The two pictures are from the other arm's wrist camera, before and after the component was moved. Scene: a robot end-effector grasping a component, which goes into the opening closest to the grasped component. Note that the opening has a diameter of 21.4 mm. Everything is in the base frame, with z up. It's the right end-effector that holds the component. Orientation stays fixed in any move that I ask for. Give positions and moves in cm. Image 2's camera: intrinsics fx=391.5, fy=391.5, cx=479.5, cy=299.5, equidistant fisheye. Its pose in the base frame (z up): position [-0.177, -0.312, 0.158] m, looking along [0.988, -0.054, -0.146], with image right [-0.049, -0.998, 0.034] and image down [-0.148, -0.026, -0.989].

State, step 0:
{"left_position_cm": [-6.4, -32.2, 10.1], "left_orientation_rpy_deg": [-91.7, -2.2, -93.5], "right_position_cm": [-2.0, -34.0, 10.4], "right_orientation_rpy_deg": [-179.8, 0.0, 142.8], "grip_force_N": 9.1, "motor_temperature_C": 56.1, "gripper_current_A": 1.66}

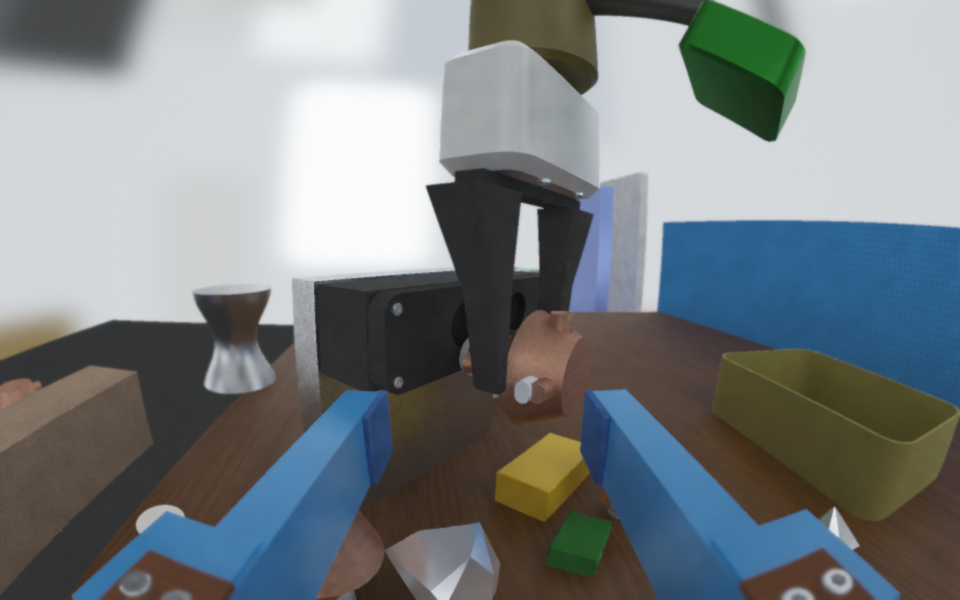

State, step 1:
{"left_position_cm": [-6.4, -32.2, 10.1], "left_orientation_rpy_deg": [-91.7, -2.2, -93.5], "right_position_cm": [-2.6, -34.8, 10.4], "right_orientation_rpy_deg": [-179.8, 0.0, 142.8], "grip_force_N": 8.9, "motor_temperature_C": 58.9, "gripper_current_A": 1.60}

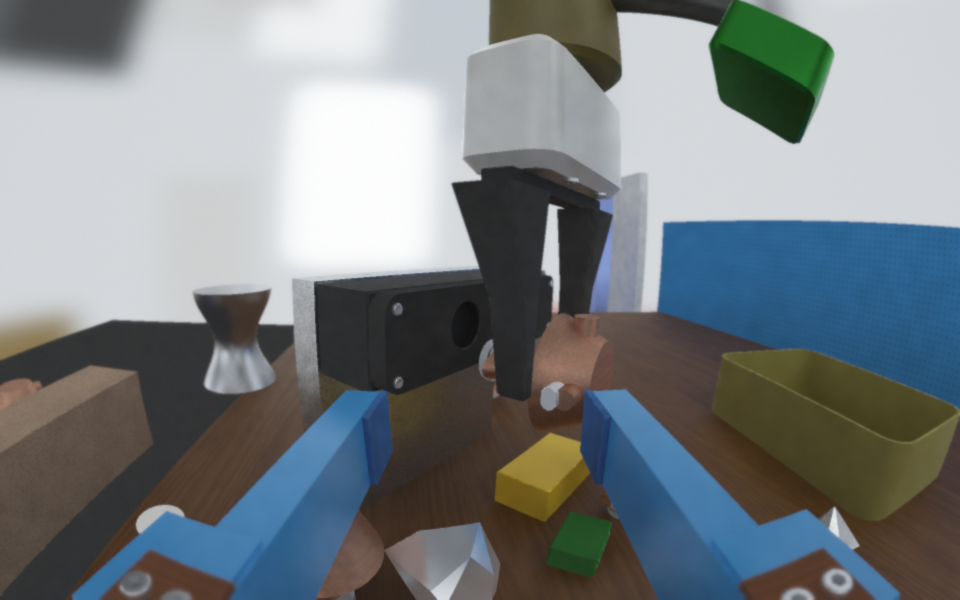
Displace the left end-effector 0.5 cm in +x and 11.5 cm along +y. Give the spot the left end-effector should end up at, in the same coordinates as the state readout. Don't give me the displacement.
[-5.9, -20.7, 10.1]
